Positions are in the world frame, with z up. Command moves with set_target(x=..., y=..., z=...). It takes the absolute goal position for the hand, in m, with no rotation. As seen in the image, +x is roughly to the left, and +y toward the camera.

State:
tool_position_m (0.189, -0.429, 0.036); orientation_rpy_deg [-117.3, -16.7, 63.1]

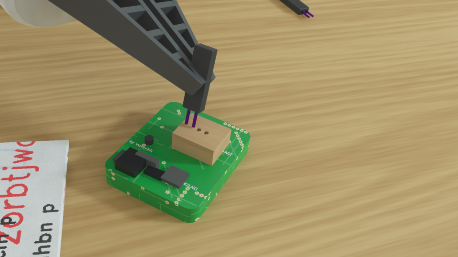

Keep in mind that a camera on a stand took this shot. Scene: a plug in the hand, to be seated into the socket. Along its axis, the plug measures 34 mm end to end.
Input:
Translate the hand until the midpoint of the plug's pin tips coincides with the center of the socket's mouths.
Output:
set_target(x=0.184, y=-0.427, z=0.036)
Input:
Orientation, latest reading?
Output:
[-117.3, -16.7, 63.1]
